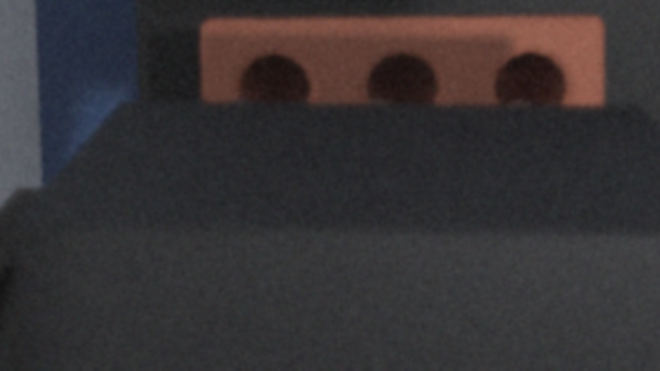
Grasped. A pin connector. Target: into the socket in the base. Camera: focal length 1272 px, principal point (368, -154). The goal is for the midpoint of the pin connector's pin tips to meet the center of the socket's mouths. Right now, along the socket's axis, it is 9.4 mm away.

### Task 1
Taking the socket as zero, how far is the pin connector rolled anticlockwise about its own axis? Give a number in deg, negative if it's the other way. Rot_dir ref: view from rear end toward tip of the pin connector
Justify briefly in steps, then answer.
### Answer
Across its tip, its midline runs from (216, 124) to (545, 128)
Matched to the socket, that would run from (216, 127) to (545, 125)
So it's rolled about 1° clockwise
Answer: -1

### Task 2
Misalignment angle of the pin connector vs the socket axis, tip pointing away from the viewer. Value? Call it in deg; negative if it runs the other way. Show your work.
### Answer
If it were straight, the pin connector would be seen about 18° from end-on
It's seen about 14° from end-on
Its rear end leans 18 - 14 = 4° toward the viewer, so its tip points away from the viewer
Answer: 4

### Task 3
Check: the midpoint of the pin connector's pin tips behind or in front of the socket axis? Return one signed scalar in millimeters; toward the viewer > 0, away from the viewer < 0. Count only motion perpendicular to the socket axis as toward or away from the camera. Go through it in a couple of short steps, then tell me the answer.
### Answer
Tip at (380, 126), socket at (402, 90)
Gap along the axis ≈ 9.4 mm
Pushed straight in, it lands at (381, 94)
Its miss has a component of 3.8 px away from the viewer
Scale that way ≈ 10.43 px/mm
Offset = 3.8 / 10.43 = 0.4 mm
Answer: -0.4

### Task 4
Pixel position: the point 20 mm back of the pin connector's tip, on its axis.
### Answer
(380, 198)

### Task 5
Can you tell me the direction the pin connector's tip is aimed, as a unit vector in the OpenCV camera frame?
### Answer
[0.01, -0.03, 1.00]
